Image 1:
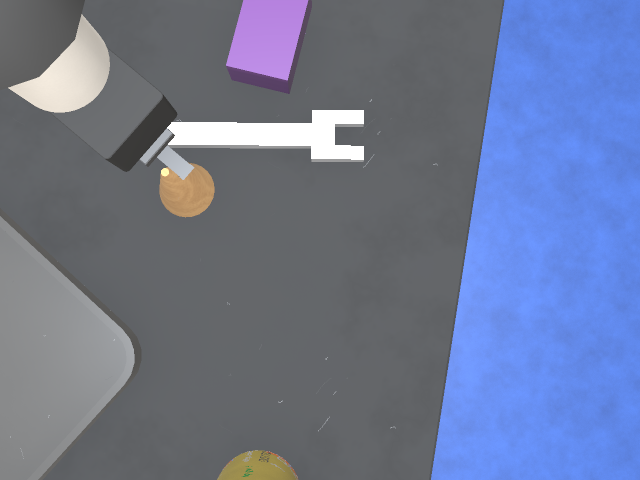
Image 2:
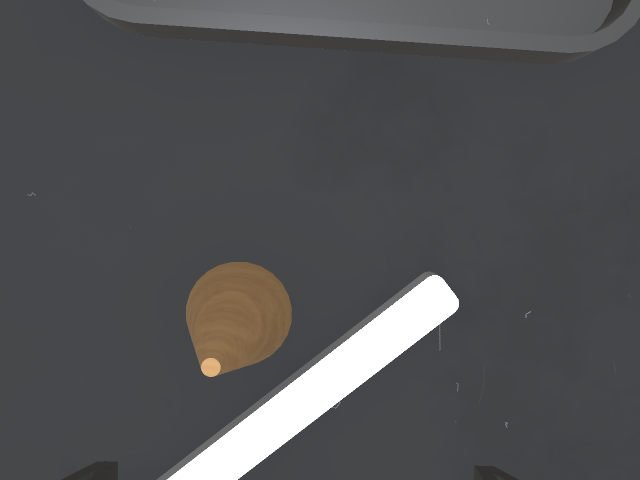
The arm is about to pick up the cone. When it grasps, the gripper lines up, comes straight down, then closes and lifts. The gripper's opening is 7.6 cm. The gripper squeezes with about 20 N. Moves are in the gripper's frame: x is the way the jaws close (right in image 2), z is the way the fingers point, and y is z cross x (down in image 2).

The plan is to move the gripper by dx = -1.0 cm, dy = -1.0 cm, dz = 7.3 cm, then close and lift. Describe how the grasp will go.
It's held firmly, and lifts cleanly.

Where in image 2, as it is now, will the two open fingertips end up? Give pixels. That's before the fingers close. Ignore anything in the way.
(160, 338) and (383, 342)

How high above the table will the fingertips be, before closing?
4.7 cm

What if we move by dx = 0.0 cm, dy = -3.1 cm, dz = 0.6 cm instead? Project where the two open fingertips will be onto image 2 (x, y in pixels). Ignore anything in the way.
(125, 326) and (472, 332)

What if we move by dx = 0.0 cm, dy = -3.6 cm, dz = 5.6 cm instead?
(177, 268) and (425, 273)

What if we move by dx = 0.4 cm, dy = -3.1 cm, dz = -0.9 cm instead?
(122, 341) and (513, 348)

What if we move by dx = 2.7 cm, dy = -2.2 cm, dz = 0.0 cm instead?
(248, 376) and (605, 382)

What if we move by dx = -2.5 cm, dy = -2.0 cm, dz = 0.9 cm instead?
(15, 365) and (355, 371)
